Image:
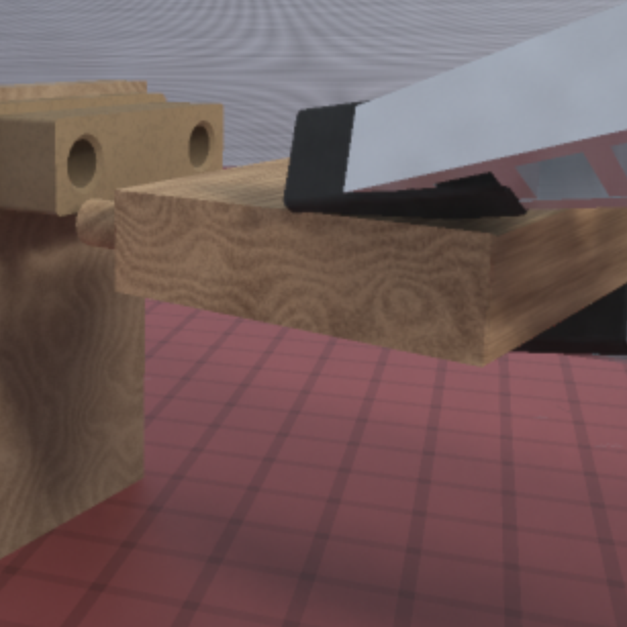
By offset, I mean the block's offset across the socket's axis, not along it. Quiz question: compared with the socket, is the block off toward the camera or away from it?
Toward it
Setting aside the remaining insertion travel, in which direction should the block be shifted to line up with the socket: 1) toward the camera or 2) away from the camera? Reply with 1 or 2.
2
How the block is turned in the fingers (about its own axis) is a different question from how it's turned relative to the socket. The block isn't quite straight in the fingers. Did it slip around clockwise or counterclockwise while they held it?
It slipped around counterclockwise, 30 degrees.
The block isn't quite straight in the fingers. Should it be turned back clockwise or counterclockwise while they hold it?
It should be turned back clockwise, 30 degrees.
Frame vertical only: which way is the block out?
Toward the bottom
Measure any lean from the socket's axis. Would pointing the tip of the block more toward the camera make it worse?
No
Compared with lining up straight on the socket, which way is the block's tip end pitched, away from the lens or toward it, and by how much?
Away from the lens, 5°
